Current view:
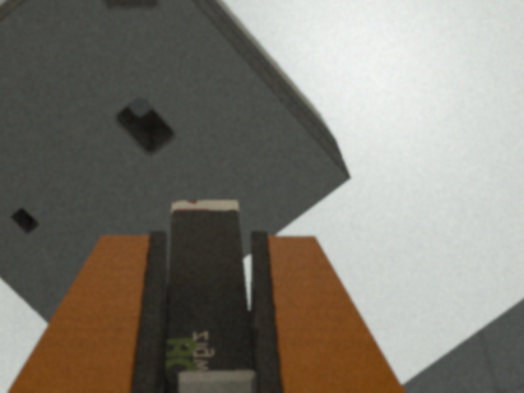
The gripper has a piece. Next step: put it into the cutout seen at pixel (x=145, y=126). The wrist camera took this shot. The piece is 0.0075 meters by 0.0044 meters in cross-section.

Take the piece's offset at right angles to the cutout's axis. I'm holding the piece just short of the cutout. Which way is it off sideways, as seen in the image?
Right.
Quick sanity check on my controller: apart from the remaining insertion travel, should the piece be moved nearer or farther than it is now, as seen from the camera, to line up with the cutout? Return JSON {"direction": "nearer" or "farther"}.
{"direction": "farther"}
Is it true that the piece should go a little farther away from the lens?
Yes
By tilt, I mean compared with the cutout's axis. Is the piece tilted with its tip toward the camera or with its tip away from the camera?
It's tilted 4° with its tip away from the camera.
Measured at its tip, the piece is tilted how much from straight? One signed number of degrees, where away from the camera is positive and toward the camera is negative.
+4°
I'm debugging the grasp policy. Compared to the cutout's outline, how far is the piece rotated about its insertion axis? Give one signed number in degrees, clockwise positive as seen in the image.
-51°
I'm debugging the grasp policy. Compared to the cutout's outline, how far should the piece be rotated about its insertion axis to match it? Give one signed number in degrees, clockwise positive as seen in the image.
51°
